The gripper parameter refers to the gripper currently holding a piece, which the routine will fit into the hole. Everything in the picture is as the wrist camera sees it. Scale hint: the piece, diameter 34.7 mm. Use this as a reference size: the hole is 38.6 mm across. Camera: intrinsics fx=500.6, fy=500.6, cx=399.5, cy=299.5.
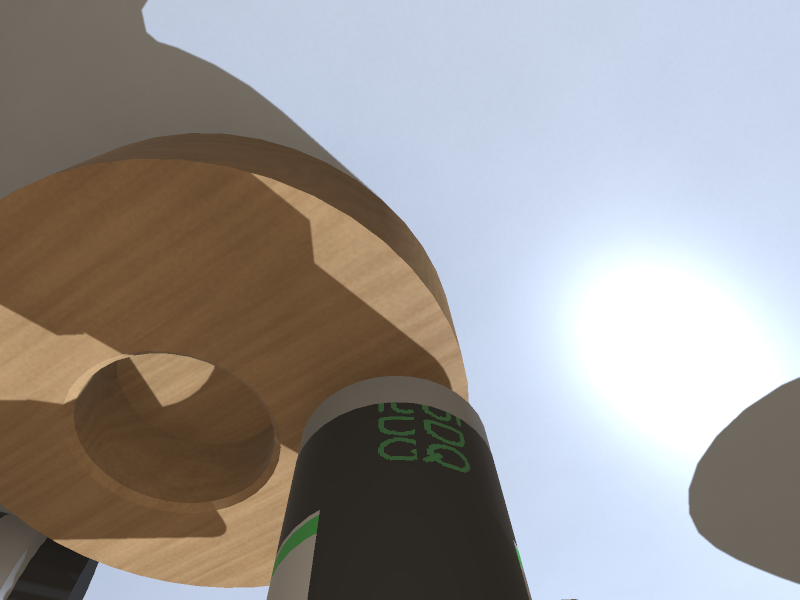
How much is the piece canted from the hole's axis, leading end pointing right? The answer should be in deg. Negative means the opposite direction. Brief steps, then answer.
Leading end at (394, 446)
20 mm back along its center line: (396, 537)
If it were straight, that would be at (397, 539)
The difference has a component of 1.9 px left
At about 6.36 px/mm, that's 1.9 / 6.36 = 0.3 mm
Its tail end leans asin(0.3 / 20) = 1° that way, so its leading end points right
So: 1

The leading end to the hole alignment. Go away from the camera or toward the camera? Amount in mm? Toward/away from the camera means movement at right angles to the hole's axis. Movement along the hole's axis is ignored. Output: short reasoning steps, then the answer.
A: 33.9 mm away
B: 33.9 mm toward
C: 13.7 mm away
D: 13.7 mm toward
Leading end at (394, 446), hole at (174, 439)
Gap along the axis ≈ 5.2 mm
Pushed straight in, it lands at (393, 427)
Its miss has a component of 53.2 px toward the camera
Scale that way ≈ 3.88 px/mm
Offset = 53.2 / 3.88 = 13.7 mm
So: C

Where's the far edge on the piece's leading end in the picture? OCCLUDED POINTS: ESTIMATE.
(373, 503)

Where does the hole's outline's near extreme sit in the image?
(183, 360)

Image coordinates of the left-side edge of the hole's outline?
(69, 420)

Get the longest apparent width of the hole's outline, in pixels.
206

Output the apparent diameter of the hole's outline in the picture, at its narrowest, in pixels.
146

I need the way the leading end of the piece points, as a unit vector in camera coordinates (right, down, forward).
[-0.03, -0.44, 0.90]

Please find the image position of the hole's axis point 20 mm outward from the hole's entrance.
(129, 527)
